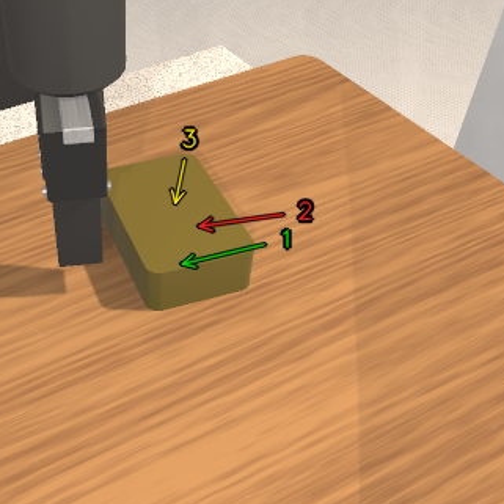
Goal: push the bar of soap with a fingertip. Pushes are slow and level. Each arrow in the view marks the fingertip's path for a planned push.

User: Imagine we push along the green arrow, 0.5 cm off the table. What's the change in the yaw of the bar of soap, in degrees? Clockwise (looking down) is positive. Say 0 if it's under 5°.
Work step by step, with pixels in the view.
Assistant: The push goes from (264, 244) to (182, 264).
In the view, it goes mostly left.
The center of mass is at (172, 227). Projected to the push's height, it's at (171, 239).
The push's line passes below the center of mass.
Pushing left, below the center of mass, turns it clockwise.
Answer: 34
